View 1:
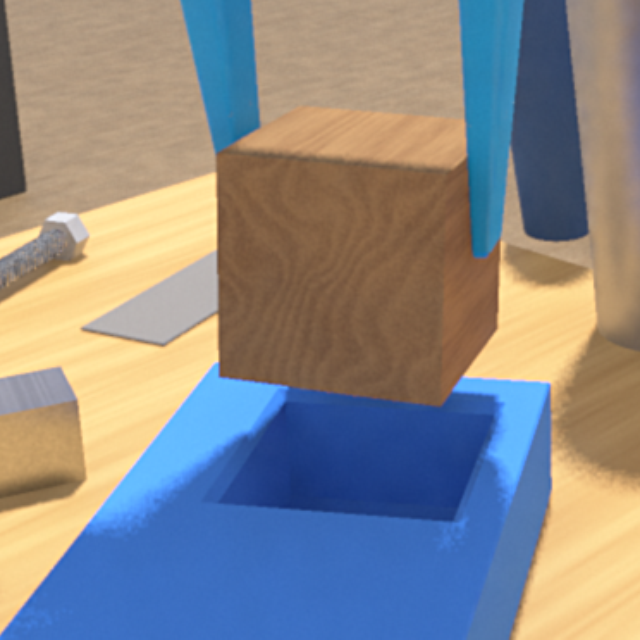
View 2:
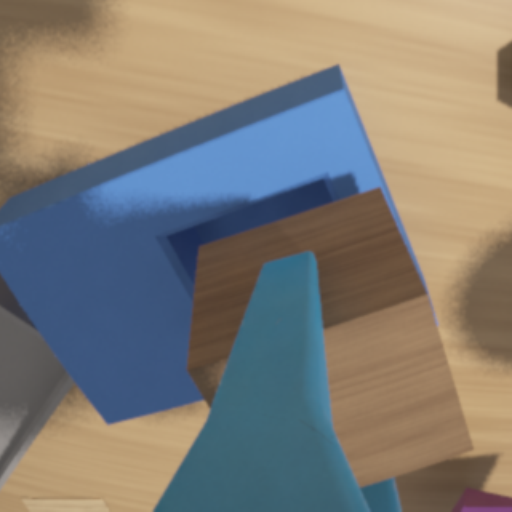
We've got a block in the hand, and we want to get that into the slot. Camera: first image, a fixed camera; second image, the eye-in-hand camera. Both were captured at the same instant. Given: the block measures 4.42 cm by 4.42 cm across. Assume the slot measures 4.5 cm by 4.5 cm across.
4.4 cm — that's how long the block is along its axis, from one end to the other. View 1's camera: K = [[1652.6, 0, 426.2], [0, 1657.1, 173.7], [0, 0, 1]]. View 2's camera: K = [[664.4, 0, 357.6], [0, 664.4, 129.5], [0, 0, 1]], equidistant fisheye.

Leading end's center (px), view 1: (364, 352)
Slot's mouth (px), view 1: (361, 449)
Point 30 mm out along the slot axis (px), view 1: (353, 307)
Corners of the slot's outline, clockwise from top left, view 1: (284, 392), (494, 406), (451, 516), (214, 497)
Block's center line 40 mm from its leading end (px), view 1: (366, 158)
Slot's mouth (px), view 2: (276, 281)
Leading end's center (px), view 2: (318, 291)
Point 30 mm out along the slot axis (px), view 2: (272, 350)
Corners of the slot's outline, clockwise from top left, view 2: (164, 239), (323, 181), (383, 316), (238, 364)
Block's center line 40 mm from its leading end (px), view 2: (340, 403)
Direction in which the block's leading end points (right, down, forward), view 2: [-0.15, -0.34, 0.93]
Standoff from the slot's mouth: 14.9 mm
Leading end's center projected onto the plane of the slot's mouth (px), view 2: (317, 260)
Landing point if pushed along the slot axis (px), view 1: (367, 420)

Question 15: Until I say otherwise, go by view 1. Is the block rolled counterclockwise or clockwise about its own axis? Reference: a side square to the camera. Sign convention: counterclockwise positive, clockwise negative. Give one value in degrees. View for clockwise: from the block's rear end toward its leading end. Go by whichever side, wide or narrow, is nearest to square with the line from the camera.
-18

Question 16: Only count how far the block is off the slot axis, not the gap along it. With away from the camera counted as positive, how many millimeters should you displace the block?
-12.6 mm

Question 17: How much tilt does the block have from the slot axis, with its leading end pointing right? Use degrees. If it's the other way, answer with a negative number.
-3

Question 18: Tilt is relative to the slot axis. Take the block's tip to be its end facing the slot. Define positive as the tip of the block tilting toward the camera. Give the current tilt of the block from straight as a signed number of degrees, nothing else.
3

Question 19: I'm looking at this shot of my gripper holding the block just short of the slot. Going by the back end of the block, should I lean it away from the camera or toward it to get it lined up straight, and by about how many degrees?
Toward the camera, 3°

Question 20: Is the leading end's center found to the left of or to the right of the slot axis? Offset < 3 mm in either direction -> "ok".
ok

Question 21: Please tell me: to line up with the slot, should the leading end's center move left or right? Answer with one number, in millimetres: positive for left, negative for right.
1.6

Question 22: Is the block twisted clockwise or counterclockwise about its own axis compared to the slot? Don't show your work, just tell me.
Clockwise

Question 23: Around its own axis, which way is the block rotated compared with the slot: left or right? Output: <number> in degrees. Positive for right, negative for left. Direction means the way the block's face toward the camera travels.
-4

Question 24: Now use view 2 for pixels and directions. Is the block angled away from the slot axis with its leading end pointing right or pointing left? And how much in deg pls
Left, 5°

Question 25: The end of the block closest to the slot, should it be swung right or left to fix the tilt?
It should be swung right.
